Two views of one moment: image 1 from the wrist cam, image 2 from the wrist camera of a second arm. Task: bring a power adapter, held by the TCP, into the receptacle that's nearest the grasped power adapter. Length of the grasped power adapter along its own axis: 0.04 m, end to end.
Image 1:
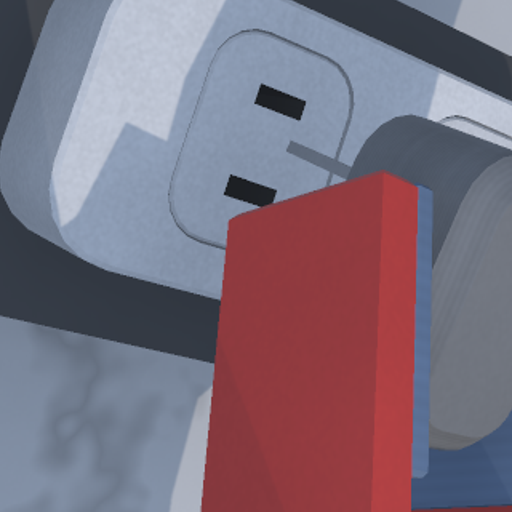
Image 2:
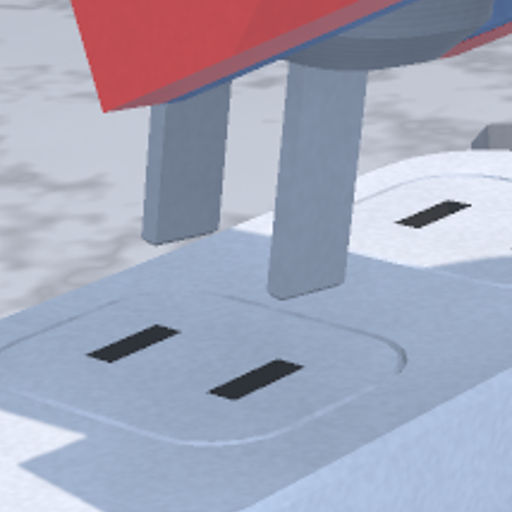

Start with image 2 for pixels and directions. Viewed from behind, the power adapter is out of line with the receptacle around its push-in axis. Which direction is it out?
Clockwise
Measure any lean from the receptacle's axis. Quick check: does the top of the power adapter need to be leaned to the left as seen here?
Yes.
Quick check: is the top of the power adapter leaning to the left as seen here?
No.
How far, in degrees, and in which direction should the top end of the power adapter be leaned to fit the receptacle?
9.0° to the left
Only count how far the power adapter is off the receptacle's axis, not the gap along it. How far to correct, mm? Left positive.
4.0 mm
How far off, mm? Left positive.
-4.0 mm
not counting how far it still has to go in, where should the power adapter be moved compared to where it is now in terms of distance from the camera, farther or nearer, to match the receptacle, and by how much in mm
farther, 4.2 mm
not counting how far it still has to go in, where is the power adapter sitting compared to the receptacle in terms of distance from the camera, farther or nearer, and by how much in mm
nearer, 4.2 mm
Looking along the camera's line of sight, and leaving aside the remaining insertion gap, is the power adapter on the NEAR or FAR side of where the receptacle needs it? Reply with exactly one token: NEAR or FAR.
NEAR
